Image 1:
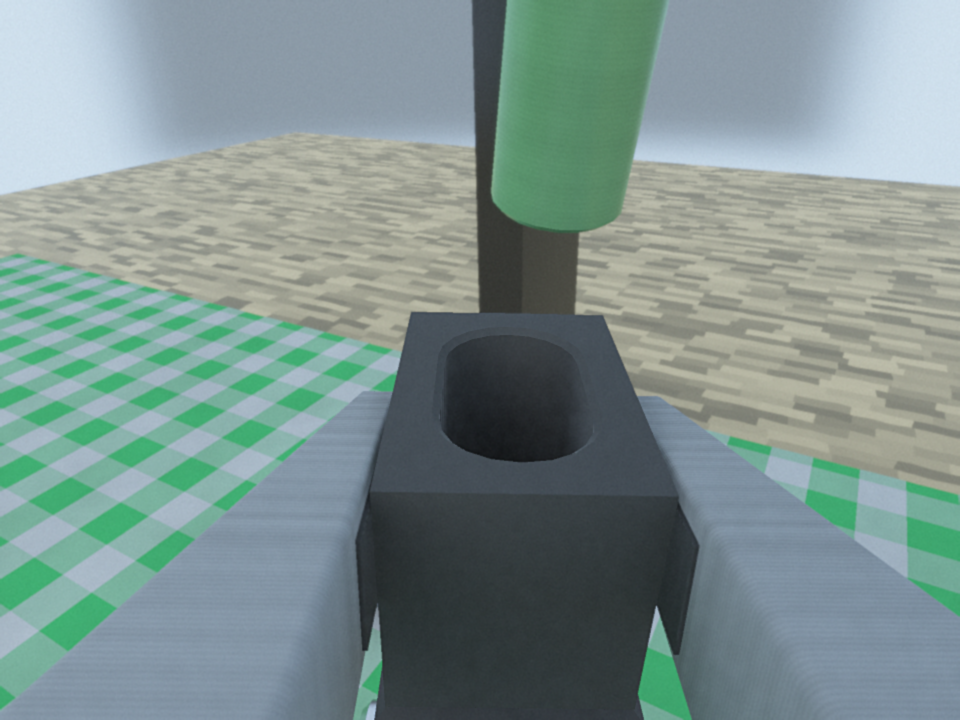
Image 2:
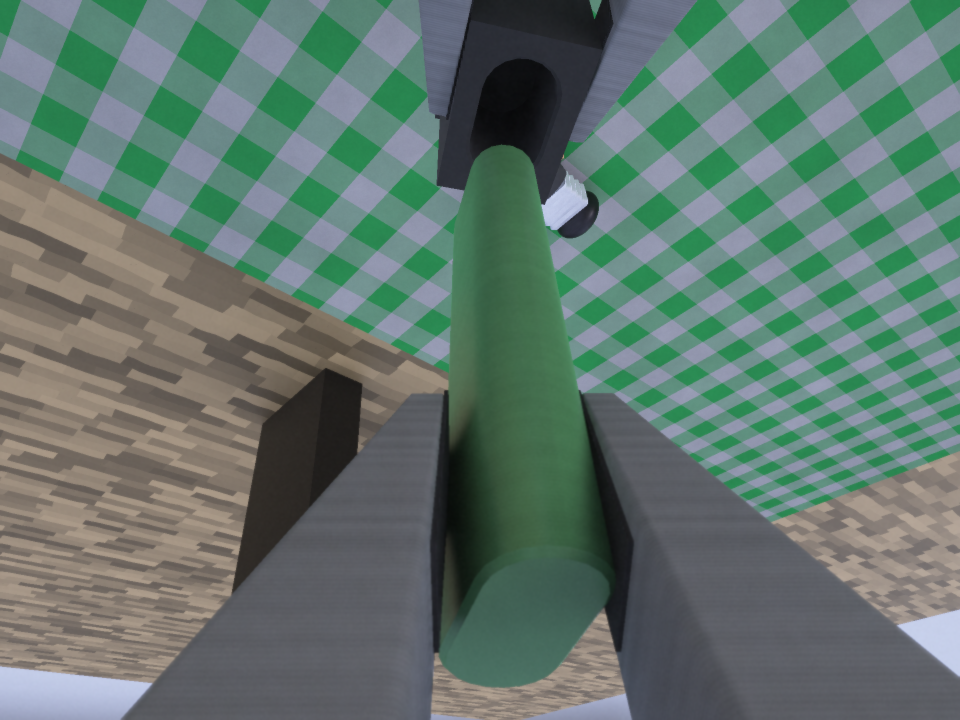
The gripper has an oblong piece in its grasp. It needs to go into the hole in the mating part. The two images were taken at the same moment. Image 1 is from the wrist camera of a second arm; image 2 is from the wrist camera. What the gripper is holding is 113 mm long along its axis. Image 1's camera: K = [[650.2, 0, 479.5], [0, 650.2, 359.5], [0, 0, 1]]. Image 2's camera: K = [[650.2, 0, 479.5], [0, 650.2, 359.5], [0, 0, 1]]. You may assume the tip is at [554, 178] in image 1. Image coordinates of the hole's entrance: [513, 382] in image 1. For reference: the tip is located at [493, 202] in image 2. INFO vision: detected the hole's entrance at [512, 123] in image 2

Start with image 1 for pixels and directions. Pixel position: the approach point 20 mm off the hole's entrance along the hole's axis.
[521, 245]

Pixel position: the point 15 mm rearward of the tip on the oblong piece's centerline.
[573, 55]

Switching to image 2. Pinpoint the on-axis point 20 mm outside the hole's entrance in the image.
[515, 167]

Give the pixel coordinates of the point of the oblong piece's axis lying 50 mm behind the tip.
[501, 317]

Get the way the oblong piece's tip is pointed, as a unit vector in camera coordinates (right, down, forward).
[-0.01, -0.63, 0.78]

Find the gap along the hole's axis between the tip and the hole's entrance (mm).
27.0 mm

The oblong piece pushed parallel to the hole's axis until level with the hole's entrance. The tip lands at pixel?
[490, 141]

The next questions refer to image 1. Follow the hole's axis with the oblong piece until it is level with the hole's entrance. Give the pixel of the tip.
[541, 361]

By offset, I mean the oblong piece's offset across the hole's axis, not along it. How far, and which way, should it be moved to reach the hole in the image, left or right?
3.7 mm left

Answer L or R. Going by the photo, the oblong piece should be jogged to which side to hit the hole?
L

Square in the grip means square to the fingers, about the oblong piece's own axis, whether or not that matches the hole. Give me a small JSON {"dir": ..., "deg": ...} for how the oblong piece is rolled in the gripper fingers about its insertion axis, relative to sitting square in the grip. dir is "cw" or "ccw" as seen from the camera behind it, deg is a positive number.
{"dir": "cw", "deg": 15.9}

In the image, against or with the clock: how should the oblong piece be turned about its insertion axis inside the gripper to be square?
against the clock

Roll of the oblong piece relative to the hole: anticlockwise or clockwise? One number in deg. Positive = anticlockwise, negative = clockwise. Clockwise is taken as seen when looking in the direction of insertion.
-3.8

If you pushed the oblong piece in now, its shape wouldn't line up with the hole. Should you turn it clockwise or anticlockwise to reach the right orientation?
Turn it anticlockwise.

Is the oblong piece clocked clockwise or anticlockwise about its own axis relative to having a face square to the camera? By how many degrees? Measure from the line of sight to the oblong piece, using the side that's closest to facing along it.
anticlockwise, 4.4°

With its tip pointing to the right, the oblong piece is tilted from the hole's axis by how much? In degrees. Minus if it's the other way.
-3.7

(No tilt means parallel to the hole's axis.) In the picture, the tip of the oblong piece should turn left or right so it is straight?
right

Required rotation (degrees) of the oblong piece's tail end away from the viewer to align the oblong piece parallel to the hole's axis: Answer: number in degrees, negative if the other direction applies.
12.0

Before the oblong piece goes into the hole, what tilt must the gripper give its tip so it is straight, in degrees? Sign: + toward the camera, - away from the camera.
+12.0°

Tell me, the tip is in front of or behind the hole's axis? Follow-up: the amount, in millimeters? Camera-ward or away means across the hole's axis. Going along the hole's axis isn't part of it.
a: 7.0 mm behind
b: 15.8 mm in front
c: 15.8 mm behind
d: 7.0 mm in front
a

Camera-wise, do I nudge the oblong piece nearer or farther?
nearer

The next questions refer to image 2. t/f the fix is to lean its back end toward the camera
false

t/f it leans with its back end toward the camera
true
